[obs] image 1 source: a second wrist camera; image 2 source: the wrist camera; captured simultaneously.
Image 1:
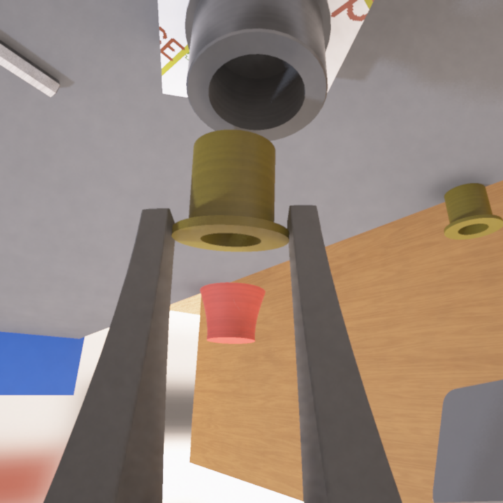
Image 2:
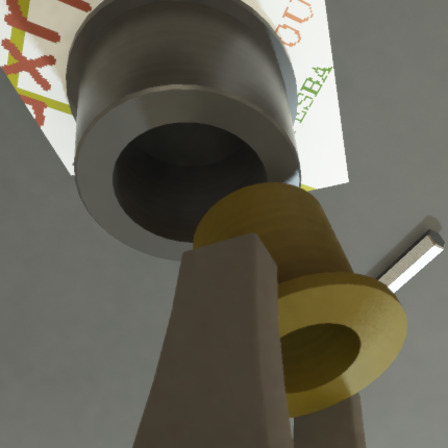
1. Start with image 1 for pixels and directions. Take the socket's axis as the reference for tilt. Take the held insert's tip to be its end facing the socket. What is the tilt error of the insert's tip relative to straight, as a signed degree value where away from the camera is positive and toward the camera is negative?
-10.3°

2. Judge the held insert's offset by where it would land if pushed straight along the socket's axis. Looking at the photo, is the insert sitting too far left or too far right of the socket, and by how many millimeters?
Too far left, 5.1 mm

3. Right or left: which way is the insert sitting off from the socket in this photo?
left

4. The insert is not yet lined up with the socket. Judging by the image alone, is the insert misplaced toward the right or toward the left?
Toward the left

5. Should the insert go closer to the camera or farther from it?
Closer

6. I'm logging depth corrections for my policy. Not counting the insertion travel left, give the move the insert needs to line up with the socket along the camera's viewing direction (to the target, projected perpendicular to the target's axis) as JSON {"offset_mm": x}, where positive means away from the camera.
{"offset_mm": -8.4}

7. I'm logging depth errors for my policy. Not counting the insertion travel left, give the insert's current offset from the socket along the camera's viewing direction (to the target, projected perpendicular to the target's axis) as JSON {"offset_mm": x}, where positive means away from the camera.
{"offset_mm": 8.4}
